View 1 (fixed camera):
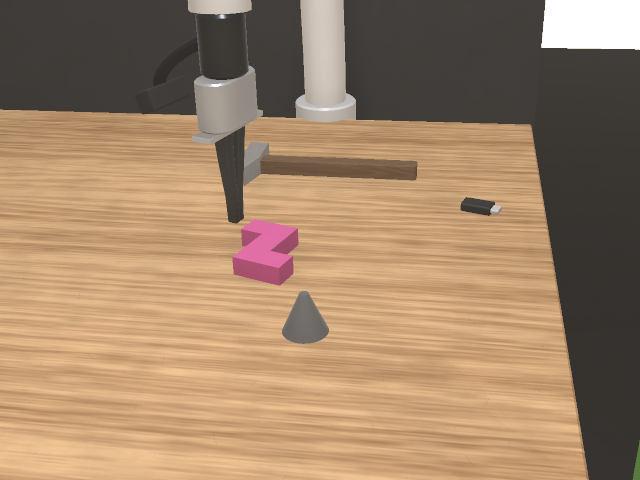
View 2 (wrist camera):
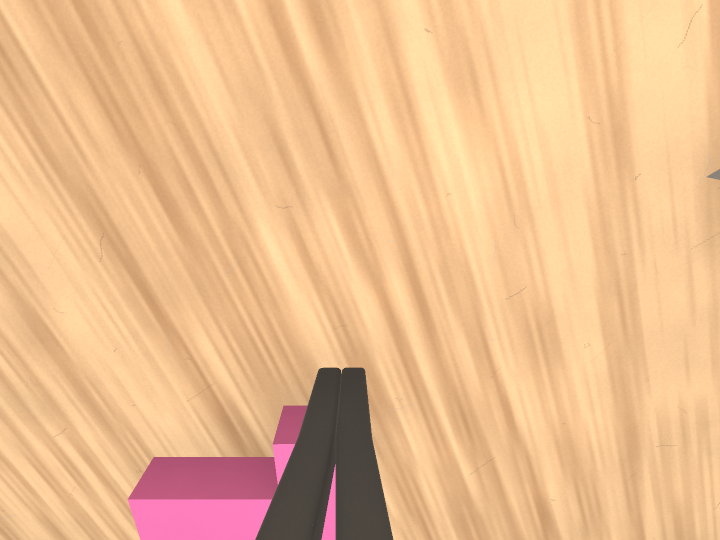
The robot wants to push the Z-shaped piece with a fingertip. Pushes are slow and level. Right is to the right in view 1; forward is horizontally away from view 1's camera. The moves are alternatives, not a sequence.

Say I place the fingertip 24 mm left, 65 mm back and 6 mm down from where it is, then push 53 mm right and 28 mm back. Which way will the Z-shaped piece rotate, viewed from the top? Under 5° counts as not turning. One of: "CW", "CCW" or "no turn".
CCW

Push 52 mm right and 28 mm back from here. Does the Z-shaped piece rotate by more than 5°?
Yes.

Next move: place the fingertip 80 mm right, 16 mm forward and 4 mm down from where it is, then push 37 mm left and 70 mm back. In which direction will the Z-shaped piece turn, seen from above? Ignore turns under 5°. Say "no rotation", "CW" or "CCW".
no rotation

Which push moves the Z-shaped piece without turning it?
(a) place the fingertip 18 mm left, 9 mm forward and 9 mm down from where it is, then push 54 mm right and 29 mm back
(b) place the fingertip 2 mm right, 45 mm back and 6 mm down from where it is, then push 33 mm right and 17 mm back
(b)

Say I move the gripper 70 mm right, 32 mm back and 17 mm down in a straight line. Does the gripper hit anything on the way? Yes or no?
Yes

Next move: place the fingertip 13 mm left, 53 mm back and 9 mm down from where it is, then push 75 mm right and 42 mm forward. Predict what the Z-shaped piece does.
It slides, and turns clockwise by about 55° (seen from above).

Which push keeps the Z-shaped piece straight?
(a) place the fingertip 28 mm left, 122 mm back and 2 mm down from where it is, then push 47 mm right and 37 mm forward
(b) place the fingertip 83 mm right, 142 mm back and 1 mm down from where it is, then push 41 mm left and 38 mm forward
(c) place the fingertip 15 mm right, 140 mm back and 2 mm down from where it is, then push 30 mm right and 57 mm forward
(a)

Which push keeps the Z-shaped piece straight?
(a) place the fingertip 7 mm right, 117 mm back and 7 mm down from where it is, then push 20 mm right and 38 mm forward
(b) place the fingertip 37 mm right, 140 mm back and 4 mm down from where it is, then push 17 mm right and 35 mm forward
(a)

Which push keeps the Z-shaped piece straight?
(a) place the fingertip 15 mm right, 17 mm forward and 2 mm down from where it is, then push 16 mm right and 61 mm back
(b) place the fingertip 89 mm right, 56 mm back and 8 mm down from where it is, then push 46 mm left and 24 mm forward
(a)

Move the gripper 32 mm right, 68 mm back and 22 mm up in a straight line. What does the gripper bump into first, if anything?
Nothing
